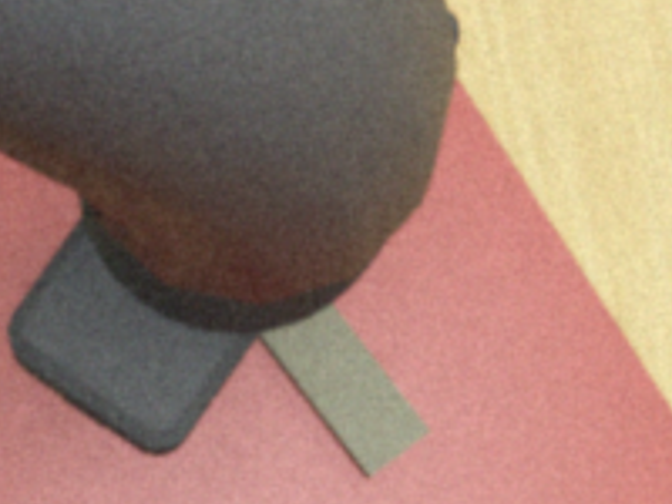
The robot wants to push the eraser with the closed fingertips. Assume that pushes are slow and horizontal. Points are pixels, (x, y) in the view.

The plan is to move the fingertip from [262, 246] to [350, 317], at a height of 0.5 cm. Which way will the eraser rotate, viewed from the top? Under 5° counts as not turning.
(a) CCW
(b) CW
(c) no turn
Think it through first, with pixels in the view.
In the view, it goes mostly right.
The center of mass is at [340, 380].
The push's line passes above the center of mass.
Pushing right, above the center of mass, turns it clockwise.
Answer: b
